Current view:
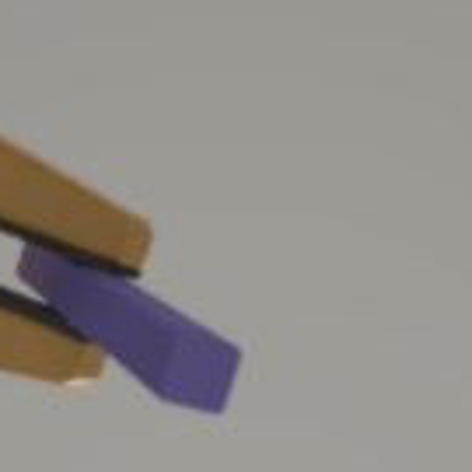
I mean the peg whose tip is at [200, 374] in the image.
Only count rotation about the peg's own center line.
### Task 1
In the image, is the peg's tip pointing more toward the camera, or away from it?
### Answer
toward
